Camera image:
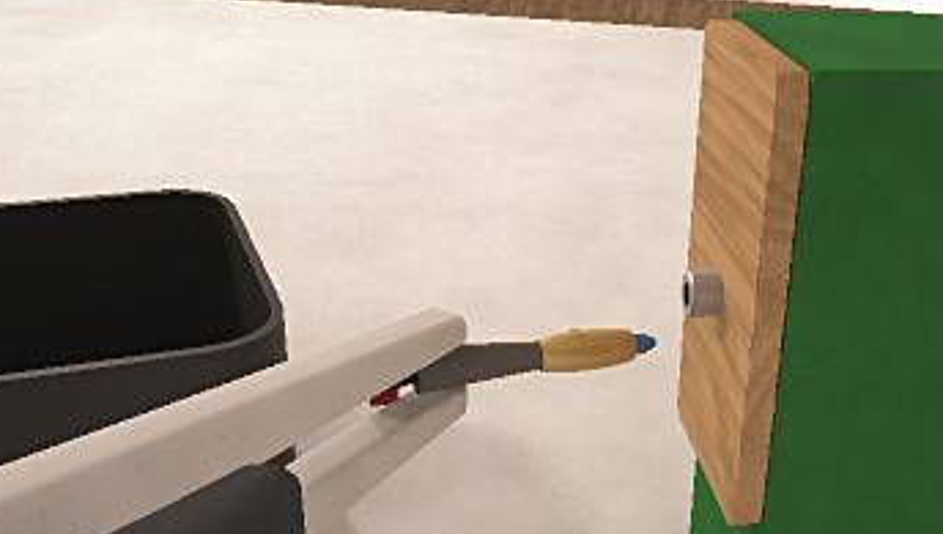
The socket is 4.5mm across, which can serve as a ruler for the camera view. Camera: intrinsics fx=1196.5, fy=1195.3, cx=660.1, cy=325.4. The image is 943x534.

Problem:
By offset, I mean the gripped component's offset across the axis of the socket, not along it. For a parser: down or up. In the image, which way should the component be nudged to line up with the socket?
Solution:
up
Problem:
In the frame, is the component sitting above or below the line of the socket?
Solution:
Below
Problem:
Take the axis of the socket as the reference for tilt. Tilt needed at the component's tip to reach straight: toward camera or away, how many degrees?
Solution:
Toward, 9.8°
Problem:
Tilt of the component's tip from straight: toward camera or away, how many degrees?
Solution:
Away, 9.8°
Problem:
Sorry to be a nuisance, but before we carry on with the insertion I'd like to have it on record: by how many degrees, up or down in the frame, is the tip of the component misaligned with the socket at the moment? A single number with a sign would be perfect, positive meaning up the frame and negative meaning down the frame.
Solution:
+3.6°
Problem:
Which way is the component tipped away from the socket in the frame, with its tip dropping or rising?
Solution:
rising
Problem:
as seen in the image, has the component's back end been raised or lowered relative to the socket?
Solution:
it's been lowered.
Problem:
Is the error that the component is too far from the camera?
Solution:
Yes
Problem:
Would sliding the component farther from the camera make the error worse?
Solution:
Yes
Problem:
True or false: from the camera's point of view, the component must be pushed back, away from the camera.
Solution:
False
